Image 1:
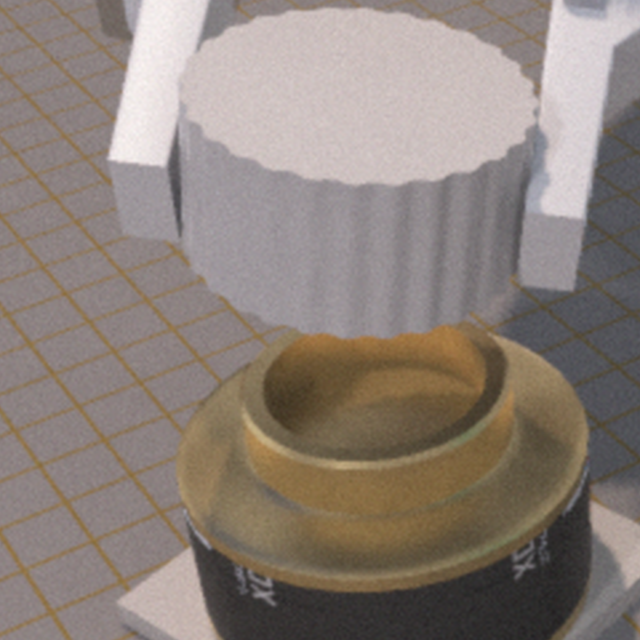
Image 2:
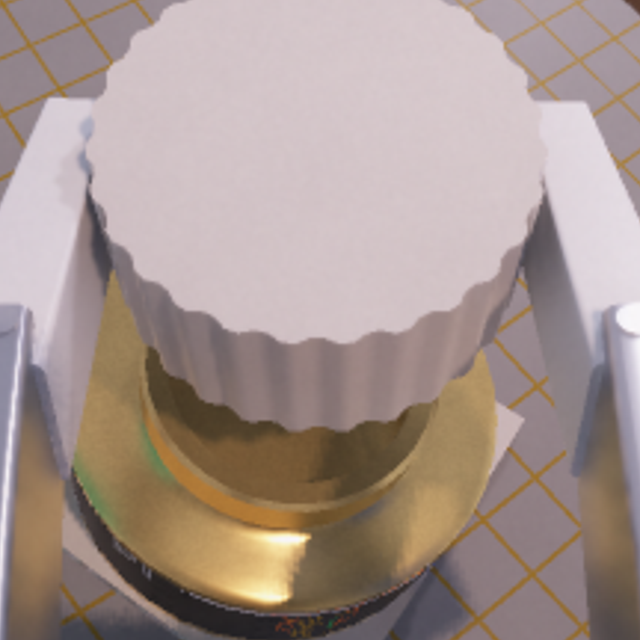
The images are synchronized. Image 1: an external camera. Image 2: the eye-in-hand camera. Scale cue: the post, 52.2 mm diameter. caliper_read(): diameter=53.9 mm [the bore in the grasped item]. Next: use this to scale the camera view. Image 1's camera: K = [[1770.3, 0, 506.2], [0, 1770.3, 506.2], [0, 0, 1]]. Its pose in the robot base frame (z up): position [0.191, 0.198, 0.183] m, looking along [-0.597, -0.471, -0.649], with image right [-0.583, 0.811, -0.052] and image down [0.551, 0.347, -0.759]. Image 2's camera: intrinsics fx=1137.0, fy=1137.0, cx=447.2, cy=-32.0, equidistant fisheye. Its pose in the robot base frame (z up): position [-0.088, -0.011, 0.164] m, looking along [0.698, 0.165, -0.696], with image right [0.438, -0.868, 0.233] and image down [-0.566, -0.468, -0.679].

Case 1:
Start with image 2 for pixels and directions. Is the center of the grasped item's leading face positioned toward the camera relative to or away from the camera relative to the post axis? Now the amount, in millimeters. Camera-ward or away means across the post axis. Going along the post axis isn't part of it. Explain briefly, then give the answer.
Image 2: leading end at (316, 245), post at (292, 365)
Image 1: leading end at (353, 238), post at (374, 378)
Let g be the gap along the axis, d the offset away from image 2's camera, and s the offset to the right in image 2
s ≈ -1.7 mm
In image 2 it looks 18.3 mm out along the axis: 0.41 g + 0.91 d + 0.01 s = 18.3
In image 1 it looks 24.8 mm out along the axis: 0.81 g - 0.52 d + 0.27 s = 24.8
Solving: g = 34.2 mm, d = 4.7 mm
Answer: away, 4.7 mm
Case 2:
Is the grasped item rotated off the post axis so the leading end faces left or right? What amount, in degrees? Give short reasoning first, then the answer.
Leading end at (316, 245)
20 mm back along its center line: (316, 171)
If it were straight, that would be at (338, 172)
The difference has a component of 21.0 px left
At about 7.48 px/mm, that's 21.0 / 7.48 = 2.8 mm
Its top leans asin(2.8 / 20) = 8° that way, so its leading end points right
Answer: right, 8°
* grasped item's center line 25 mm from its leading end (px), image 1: (359, 111)
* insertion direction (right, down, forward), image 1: [0.05, 0.76, 0.65]
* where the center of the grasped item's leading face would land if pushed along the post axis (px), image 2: (289, 340)
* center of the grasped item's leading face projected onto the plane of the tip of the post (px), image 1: (373, 394)
